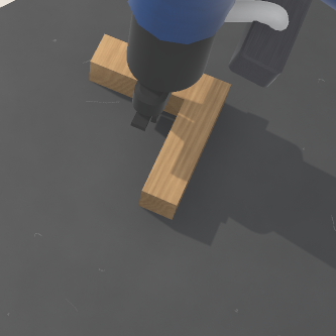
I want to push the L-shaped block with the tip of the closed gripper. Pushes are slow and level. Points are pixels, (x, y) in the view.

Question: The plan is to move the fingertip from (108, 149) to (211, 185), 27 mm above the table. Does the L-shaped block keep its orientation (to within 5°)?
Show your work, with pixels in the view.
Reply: In the view, it goes mostly right.
The center of mass is at (166, 115). Projected to the push's height, it's at (168, 109).
The push's line passes below the center of mass.
Pushing right, below the center of mass, turns it counterclockwise.
Answer: No
